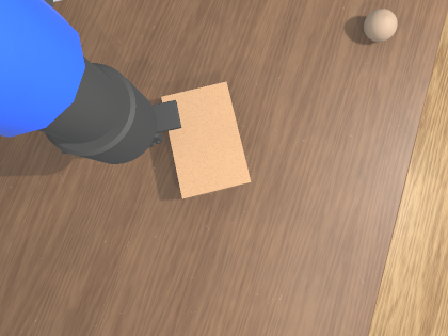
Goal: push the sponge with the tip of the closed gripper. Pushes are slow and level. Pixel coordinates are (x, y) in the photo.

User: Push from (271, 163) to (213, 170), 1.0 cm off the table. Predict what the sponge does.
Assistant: It slides, and turns clockwise by about 35° (seen from above).
